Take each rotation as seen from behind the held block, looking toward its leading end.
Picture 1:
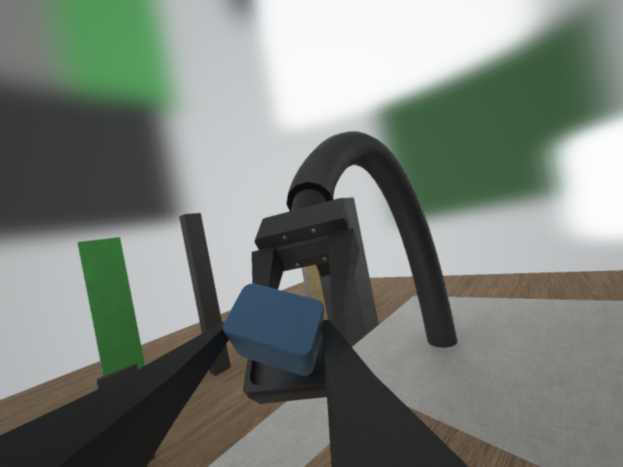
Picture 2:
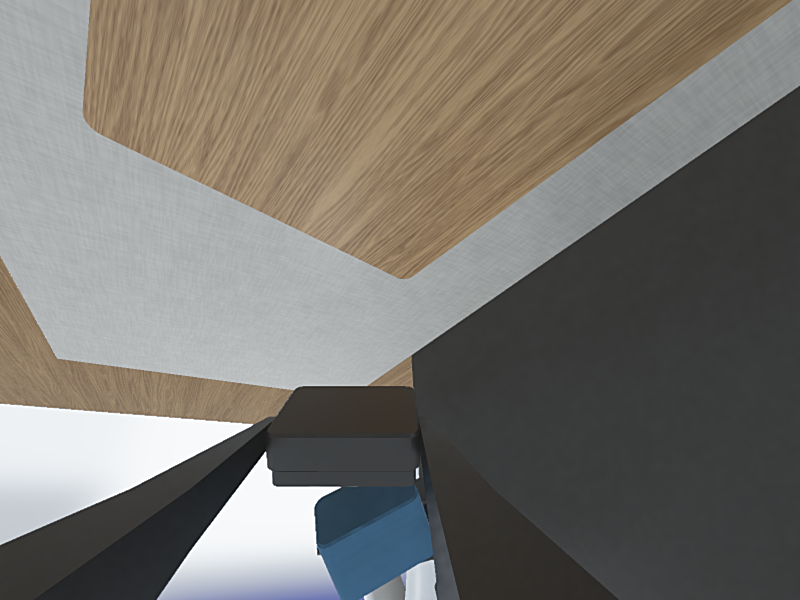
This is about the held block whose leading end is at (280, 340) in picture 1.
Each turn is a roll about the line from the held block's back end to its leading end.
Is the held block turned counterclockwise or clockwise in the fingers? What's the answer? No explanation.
clockwise
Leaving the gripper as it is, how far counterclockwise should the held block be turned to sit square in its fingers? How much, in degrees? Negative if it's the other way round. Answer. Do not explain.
+16
